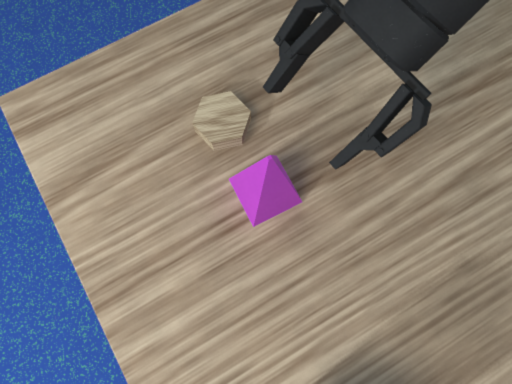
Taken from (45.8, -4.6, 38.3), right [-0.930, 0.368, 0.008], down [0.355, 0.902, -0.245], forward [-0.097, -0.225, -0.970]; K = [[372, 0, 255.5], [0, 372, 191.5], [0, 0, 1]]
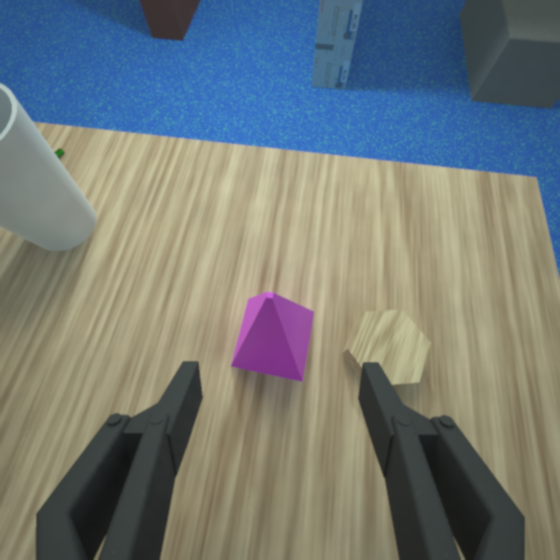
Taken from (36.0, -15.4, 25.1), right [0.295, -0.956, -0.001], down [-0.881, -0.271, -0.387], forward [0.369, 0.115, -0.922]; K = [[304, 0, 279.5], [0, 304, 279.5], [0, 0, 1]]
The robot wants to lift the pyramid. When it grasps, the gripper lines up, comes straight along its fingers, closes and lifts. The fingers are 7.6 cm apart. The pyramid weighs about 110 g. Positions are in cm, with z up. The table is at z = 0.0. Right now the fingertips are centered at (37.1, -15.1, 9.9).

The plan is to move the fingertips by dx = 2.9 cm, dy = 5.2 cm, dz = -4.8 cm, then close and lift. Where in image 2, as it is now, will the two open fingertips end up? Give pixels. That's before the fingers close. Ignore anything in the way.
(163, 320) and (275, 320)

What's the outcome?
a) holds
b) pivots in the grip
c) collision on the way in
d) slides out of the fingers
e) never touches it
c

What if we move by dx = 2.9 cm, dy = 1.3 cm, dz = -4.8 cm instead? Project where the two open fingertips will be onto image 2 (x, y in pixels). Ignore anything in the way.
(216, 336) and (331, 336)

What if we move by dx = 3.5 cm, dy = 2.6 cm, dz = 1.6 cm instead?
(171, 288) and (329, 288)

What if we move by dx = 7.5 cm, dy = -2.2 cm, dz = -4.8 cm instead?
(288, 288) and (396, 289)

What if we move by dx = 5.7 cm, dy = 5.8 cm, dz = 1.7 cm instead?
(133, 232) and (279, 232)
